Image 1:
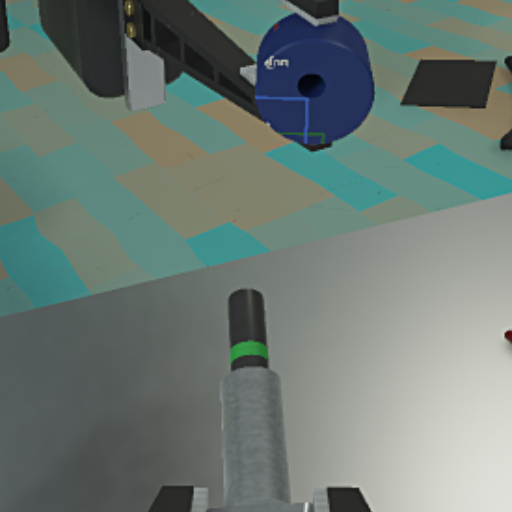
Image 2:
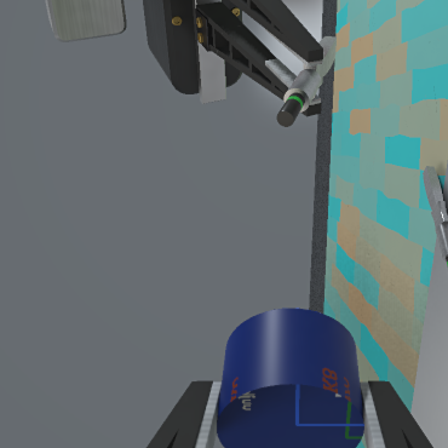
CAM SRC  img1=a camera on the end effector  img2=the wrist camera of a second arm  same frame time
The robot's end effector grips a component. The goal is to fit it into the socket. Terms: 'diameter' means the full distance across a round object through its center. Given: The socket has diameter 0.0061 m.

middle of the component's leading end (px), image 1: (245, 298)
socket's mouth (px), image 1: (311, 86)
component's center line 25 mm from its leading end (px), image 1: (255, 466)
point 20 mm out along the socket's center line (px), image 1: (314, 133)
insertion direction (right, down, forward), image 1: [0.03, -0.44, 0.90]
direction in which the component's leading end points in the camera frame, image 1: [-0.06, -0.65, 0.75]
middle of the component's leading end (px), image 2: (285, 119)
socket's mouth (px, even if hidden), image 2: (281, 348)
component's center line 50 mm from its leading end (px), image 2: (321, 61)
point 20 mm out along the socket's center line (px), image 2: (283, 273)
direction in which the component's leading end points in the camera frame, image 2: [-0.24, 0.40, -0.89]
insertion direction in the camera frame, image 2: [0.01, 0.49, -0.87]
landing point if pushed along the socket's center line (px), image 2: (279, 308)
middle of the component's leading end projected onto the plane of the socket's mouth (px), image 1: (258, 83)

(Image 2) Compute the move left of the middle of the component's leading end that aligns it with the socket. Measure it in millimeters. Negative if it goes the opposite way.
-0.6

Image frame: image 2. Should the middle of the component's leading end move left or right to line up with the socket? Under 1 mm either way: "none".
none

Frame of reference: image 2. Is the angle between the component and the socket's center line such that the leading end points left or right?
left

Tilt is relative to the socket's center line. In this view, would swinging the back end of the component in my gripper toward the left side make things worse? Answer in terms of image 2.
No

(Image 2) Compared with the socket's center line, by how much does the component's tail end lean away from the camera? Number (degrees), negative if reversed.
4.9

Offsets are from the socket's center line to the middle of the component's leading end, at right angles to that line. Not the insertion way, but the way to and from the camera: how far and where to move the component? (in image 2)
11.6 mm farther from the camera

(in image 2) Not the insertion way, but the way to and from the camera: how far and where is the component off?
11.6 mm too close to the camera
